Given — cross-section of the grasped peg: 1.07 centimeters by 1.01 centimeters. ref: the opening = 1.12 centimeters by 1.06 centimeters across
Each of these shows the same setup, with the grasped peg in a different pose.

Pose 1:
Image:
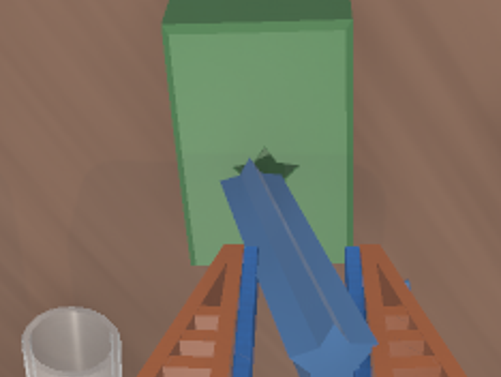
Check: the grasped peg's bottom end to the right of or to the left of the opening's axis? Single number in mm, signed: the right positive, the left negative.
-2.5
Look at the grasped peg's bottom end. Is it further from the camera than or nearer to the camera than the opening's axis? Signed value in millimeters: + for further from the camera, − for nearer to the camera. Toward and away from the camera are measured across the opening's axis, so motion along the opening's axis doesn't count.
0.0
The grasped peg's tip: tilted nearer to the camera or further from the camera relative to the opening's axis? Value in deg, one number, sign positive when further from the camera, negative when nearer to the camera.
15
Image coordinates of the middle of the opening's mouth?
[266, 175]
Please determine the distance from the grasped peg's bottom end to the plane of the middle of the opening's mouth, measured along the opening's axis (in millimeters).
3.8

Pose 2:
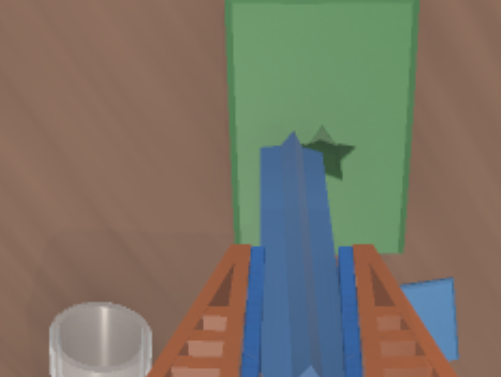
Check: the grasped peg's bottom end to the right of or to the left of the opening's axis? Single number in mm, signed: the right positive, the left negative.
-5.4
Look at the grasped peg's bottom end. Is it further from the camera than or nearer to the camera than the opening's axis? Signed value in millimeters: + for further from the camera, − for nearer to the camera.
0.1
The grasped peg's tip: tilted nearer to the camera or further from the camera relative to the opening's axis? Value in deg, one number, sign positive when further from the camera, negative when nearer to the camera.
0
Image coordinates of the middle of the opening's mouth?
[321, 156]
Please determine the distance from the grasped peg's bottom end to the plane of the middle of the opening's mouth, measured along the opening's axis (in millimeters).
0.4

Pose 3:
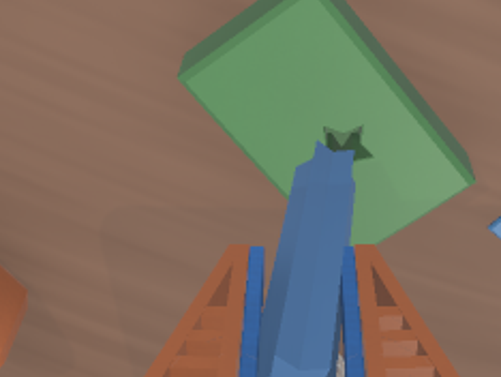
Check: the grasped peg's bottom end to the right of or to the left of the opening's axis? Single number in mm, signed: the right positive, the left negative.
-2.8
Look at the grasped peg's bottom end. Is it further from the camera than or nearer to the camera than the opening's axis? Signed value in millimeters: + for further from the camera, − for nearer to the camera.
-3.6
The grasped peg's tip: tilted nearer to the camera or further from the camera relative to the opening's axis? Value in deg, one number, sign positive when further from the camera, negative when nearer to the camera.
2
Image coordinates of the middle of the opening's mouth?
[343, 149]
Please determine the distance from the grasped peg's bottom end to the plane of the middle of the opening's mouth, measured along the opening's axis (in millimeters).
12.2

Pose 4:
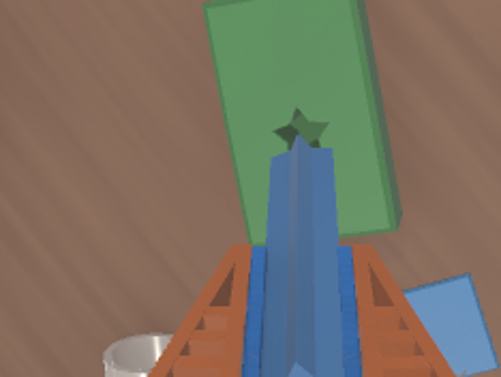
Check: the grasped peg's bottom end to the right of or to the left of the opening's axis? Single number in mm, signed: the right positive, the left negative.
5.2
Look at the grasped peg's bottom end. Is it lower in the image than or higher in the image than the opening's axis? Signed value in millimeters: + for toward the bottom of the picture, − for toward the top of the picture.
-1.1
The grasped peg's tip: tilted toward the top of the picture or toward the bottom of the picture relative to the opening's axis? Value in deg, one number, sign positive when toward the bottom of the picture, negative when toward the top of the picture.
-17
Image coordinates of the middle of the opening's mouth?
[301, 136]
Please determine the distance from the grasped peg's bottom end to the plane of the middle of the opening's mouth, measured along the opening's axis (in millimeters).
23.9

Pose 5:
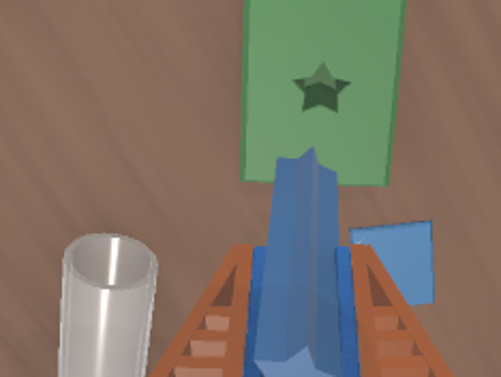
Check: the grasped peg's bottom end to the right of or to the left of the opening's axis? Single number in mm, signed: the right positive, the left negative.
-3.5
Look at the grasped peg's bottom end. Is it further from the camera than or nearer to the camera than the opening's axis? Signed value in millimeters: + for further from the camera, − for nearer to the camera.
4.1
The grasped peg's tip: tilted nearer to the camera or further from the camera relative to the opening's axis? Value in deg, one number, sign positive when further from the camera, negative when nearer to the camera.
3
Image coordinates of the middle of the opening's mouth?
[321, 90]
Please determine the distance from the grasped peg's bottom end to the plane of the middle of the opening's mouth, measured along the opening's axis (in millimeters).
25.3
